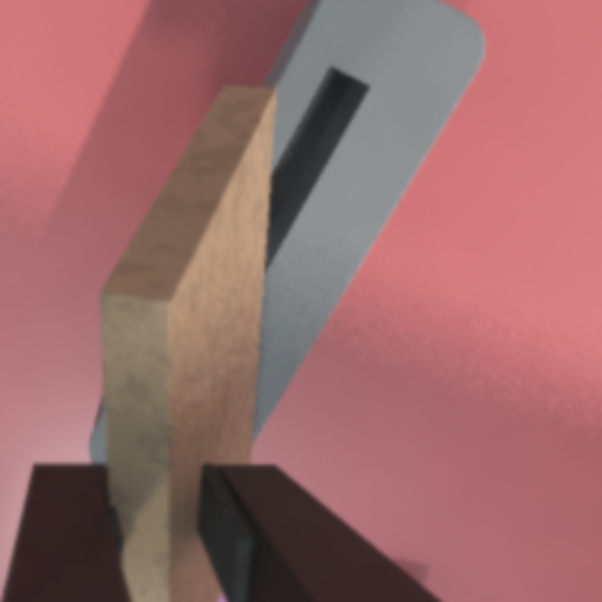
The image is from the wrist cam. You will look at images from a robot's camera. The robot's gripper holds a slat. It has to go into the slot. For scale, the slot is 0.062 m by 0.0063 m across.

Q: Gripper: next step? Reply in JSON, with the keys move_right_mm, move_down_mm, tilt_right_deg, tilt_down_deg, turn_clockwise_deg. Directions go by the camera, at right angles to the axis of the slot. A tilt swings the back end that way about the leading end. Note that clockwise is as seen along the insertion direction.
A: {"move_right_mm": 0.6, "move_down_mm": -1.4, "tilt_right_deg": 12, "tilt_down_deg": -16, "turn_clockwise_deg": 25}
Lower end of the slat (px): [238, 321]
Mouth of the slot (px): [239, 277]
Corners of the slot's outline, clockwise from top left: [330, 64], [371, 86], [162, 457], [126, 440]
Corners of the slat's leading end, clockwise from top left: [224, 84], [276, 87], [248, 502], [209, 495]
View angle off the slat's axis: 33°
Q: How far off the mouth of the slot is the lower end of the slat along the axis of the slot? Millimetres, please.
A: Hard to tell when looking along the axis: about 6 to 23 mm. A look from the side would help.
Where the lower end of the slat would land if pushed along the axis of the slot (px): [234, 286]
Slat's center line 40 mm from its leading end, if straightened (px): [249, 432]
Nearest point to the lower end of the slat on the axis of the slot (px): [243, 311]
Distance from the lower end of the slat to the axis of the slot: 1.5 mm
